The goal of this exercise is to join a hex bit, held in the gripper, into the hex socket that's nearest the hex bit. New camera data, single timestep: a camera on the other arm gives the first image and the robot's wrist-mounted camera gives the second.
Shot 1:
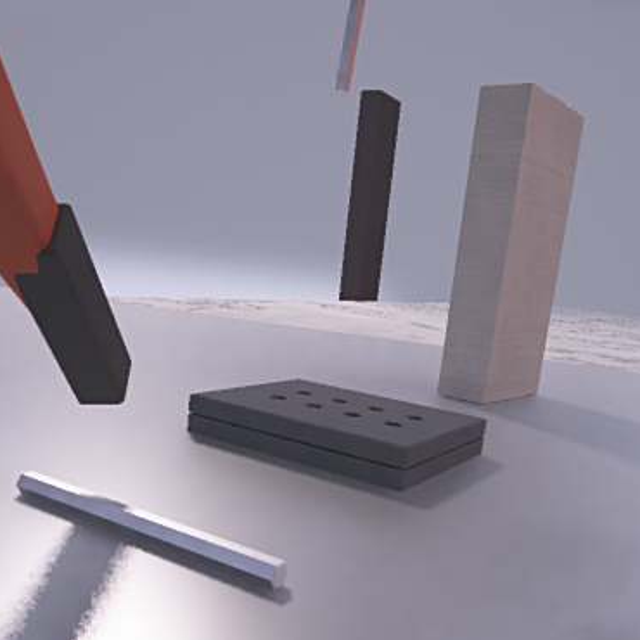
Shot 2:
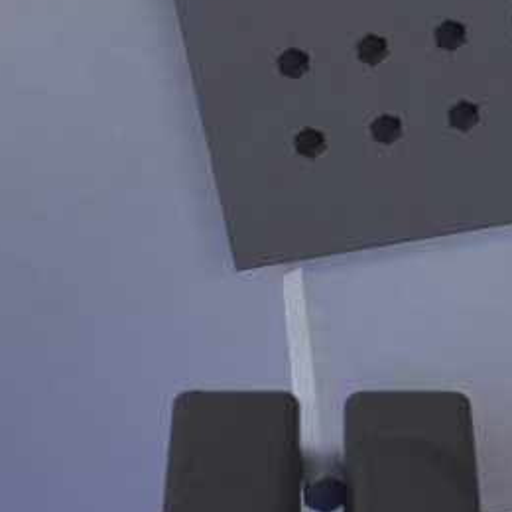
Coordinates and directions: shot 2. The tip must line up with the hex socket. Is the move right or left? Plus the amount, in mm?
1 mm left
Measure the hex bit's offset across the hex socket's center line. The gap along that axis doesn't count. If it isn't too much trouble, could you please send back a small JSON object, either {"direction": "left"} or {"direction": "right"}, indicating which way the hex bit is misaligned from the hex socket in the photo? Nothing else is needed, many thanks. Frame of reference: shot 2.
{"direction": "right"}
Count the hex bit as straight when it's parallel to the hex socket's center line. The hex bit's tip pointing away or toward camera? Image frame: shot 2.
away
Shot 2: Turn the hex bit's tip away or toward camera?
toward
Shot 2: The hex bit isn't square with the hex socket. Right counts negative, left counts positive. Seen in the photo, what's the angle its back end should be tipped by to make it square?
3°
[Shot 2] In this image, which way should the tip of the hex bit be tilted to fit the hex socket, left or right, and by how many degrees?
Right, 3 degrees
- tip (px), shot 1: (340, 91)
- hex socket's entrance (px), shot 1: (304, 392)
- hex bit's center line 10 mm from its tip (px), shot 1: (350, 38)
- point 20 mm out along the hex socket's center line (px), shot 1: (314, 300)
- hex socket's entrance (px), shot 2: (294, 64)
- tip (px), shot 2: (300, 284)
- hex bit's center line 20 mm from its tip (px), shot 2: (310, 370)
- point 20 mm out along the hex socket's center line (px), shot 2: (292, 126)
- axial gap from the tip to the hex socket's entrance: 61 mm
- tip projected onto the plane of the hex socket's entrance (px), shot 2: (305, 62)
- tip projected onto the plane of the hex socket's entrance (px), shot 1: (309, 394)
